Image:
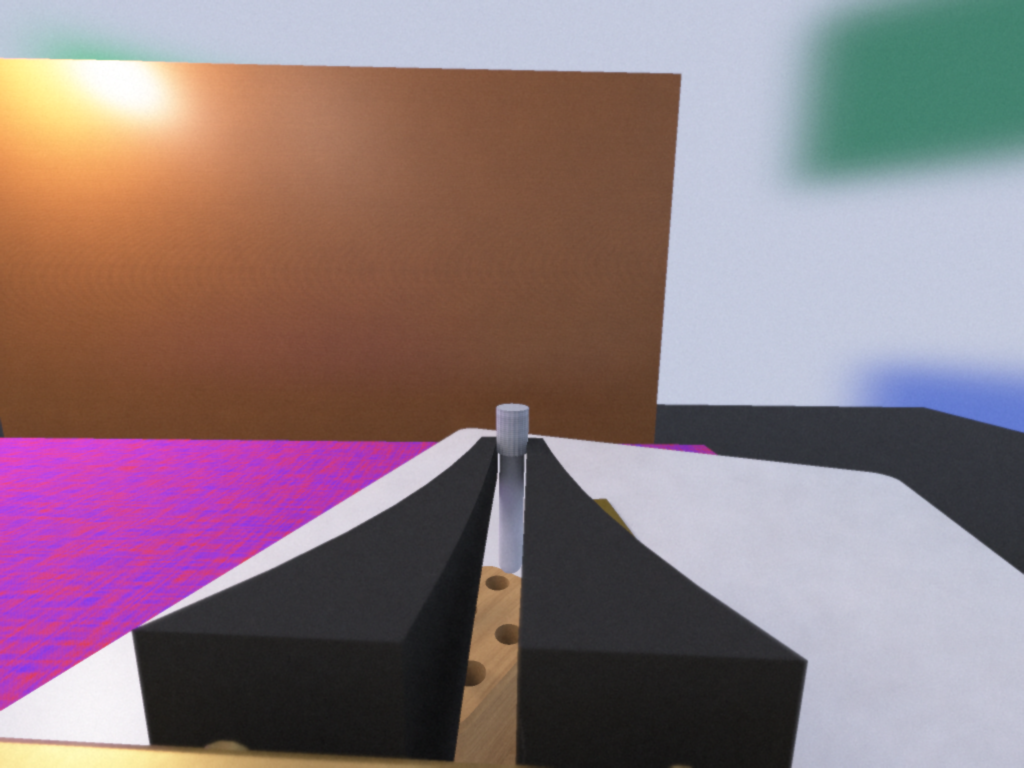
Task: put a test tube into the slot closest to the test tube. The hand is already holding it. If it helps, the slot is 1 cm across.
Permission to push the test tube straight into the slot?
Yes. It's lined up and straight, so push it straight in.
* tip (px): (510, 571)
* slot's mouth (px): (508, 634)
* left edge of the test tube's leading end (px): (504, 571)
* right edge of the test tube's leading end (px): (515, 571)
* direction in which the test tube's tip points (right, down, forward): [-0.01, 0.98, 0.18]
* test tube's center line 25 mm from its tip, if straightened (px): (511, 502)
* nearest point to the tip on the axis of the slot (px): (509, 571)
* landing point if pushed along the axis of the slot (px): (509, 633)
